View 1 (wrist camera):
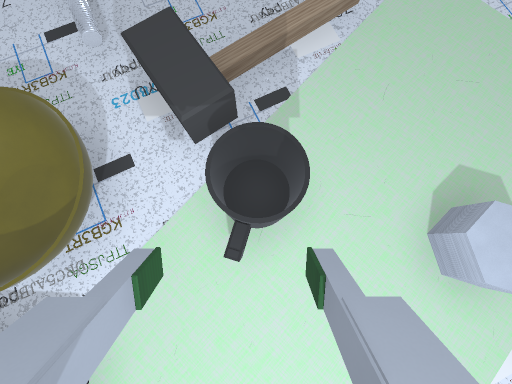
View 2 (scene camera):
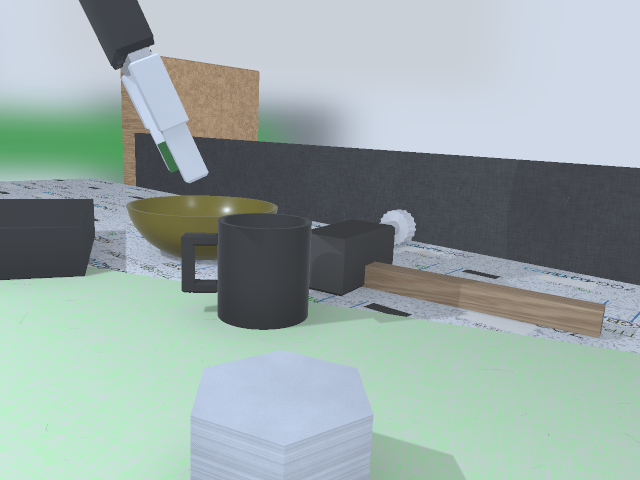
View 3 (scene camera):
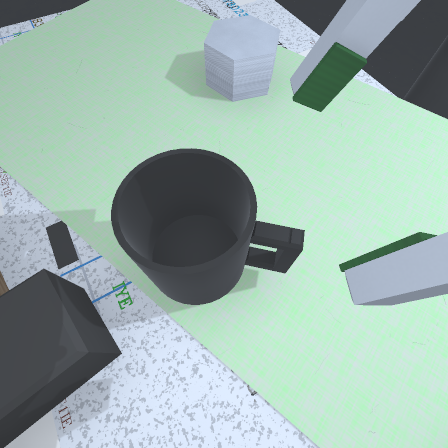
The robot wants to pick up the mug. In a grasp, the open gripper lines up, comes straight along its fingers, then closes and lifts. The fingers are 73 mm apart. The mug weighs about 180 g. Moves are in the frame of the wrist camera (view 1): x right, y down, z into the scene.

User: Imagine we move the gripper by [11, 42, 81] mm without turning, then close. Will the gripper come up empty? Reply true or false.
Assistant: true

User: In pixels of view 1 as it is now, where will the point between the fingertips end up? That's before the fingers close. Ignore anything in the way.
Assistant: [256, 282]
